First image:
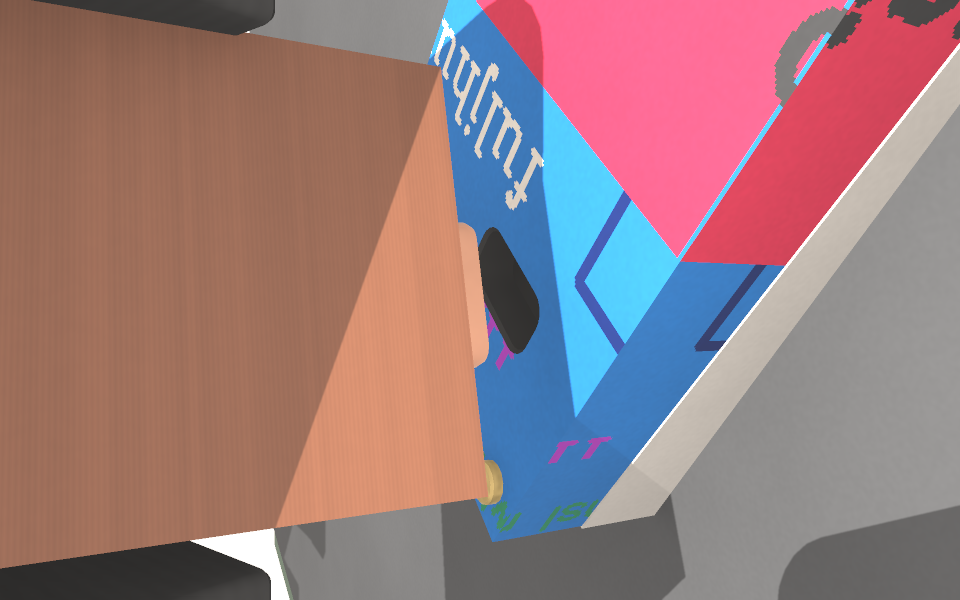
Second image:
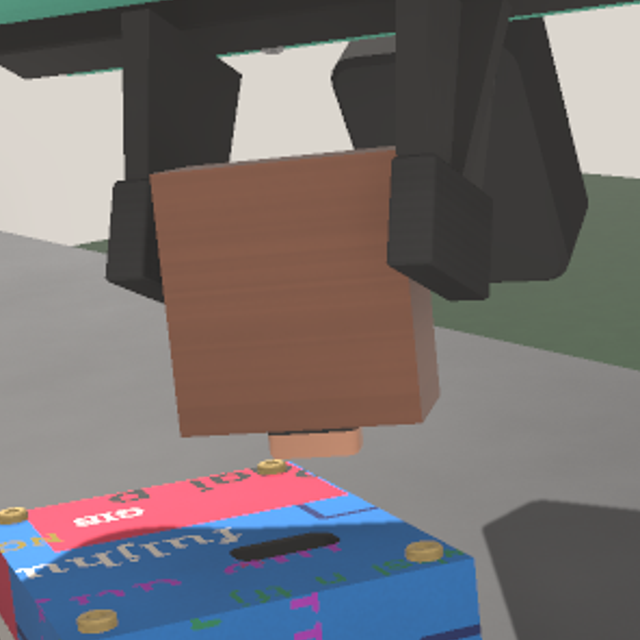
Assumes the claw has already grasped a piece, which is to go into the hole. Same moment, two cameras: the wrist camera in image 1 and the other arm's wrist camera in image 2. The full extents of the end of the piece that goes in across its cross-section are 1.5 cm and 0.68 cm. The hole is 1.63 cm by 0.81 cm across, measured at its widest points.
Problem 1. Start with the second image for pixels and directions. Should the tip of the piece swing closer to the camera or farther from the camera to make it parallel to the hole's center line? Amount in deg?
0 degrees
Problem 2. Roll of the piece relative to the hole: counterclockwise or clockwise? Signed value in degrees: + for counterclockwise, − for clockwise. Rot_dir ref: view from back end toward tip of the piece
-33
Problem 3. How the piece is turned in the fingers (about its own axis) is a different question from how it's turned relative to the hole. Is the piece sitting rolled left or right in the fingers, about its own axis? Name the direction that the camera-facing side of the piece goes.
right
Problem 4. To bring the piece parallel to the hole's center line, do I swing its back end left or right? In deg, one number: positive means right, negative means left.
0
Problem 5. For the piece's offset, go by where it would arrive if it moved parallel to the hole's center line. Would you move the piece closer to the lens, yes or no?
Yes
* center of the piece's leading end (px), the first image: [467, 297]
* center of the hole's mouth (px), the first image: [503, 288]
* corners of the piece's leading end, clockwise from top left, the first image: [446, 240], [474, 222], [490, 360], [460, 370]
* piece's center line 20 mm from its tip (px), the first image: [273, 296]
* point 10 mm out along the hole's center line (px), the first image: [432, 287]
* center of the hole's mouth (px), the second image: [284, 546]
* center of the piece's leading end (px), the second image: [317, 452]
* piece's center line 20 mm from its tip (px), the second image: [304, 331]
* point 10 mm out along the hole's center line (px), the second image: [278, 484]
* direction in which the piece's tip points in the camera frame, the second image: [0.11, 0.98, 0.14]
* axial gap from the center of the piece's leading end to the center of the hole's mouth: 11.9 mm
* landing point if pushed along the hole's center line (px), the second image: [324, 523]
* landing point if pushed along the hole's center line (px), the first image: [561, 297]
